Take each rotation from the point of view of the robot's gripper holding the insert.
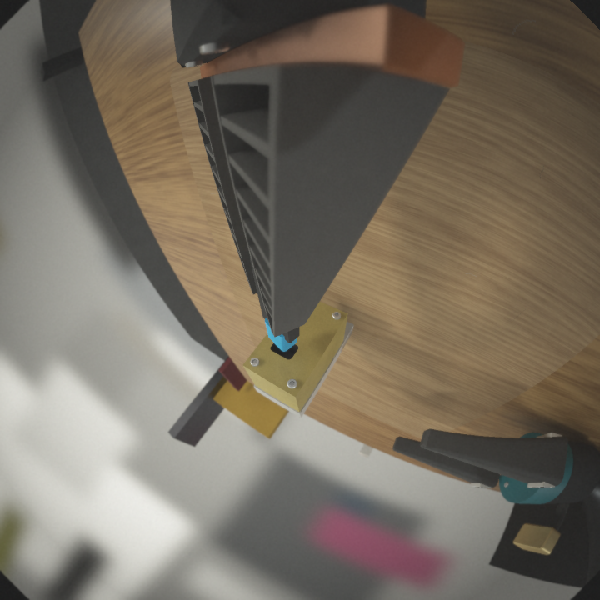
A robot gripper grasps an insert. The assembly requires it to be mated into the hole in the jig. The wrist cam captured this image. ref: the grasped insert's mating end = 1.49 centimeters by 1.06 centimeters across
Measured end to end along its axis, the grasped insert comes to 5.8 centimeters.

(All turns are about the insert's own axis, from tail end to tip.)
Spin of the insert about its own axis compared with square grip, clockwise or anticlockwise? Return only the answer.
Anticlockwise
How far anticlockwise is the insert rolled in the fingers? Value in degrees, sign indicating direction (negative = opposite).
16
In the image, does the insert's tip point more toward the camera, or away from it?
Away
